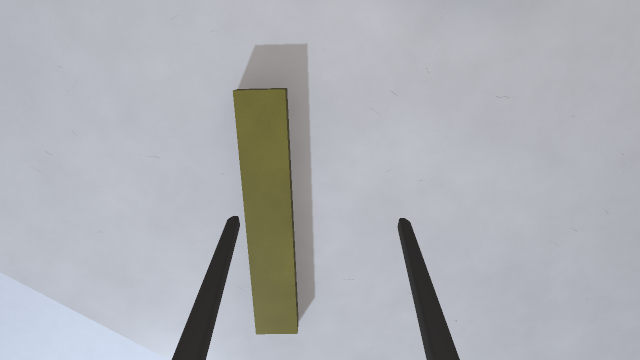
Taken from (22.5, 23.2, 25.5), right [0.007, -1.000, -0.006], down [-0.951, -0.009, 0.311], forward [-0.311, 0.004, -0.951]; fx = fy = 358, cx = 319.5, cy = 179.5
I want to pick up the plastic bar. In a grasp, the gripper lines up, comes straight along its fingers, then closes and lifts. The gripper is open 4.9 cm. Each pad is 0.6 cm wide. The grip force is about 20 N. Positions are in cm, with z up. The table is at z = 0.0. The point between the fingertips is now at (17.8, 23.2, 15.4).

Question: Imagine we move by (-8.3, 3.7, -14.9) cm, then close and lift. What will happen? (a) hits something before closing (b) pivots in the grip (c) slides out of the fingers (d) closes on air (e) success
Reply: e

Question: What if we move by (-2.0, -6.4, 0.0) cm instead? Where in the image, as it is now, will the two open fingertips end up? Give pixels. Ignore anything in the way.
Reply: (439, 280) and (590, 282)

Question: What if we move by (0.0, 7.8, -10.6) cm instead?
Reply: (147, 144) and (230, 145)
